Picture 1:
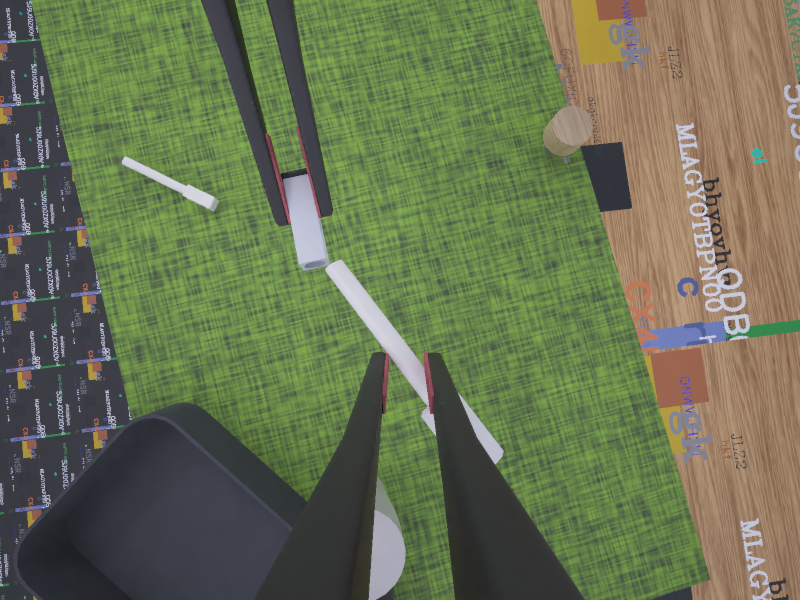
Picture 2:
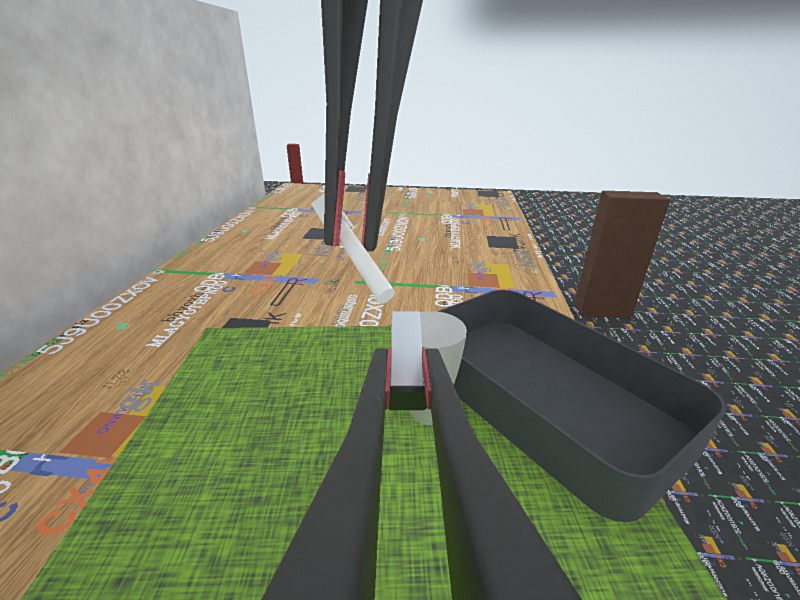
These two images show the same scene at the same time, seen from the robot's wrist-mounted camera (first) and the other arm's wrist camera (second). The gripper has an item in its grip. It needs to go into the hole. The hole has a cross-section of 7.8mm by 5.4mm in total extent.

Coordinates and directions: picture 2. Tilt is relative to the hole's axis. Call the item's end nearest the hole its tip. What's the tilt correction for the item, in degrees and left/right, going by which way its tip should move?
24° left
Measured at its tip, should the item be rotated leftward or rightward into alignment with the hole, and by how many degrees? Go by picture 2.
Leftward, 24°
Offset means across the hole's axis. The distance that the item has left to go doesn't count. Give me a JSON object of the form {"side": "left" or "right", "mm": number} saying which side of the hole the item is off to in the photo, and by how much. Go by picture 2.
{"side": "left", "mm": 7}
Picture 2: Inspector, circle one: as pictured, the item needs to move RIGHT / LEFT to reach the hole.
Right
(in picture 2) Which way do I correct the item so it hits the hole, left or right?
right
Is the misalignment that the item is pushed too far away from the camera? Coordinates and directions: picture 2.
No
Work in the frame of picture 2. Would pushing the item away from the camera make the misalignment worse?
No
